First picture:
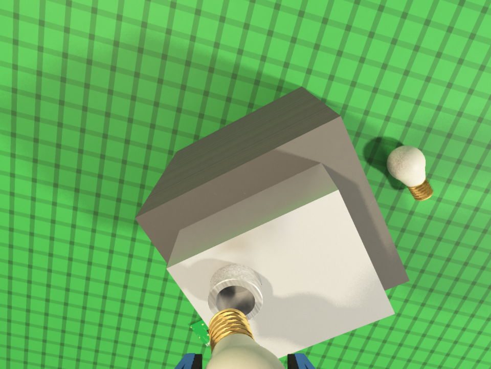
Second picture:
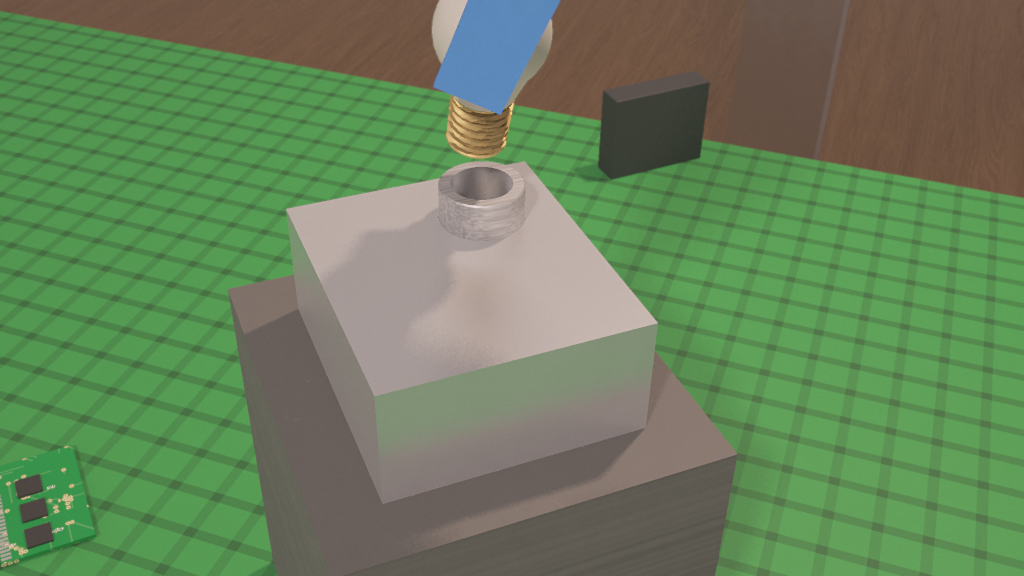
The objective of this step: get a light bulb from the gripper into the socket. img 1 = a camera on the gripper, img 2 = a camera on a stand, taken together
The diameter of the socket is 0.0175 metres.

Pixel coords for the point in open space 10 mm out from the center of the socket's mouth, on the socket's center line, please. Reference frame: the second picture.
(481, 151)

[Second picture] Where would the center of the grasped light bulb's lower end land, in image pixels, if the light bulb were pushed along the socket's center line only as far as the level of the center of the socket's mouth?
(476, 177)

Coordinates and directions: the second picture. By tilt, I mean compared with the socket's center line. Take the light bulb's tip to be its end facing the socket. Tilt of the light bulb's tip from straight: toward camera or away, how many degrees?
Away, 12°

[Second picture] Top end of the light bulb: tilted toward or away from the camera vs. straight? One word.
toward

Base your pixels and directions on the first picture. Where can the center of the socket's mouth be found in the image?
(235, 301)

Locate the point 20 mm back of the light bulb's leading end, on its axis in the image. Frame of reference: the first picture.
(236, 359)

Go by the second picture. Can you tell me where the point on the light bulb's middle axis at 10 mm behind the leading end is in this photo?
(480, 111)

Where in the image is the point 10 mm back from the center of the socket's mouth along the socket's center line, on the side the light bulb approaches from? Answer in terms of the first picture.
(234, 318)

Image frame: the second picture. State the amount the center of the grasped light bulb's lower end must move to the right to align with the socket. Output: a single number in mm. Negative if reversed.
1.6

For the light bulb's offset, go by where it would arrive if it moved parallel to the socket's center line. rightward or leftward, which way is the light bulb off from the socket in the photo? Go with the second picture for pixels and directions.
leftward

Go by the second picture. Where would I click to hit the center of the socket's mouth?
(481, 183)

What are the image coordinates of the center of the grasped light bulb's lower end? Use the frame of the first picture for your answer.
(228, 325)

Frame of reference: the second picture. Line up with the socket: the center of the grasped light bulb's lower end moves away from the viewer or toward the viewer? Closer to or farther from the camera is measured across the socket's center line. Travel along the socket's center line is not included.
Toward

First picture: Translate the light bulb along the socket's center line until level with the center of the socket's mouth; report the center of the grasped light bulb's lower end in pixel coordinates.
(229, 305)

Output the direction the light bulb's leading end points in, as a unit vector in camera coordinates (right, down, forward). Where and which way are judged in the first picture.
[-0.19, -0.23, 0.95]

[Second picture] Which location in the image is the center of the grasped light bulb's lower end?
(476, 139)

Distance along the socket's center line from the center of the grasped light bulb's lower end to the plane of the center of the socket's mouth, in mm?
12.2 mm

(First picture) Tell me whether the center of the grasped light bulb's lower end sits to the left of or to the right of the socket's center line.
Left
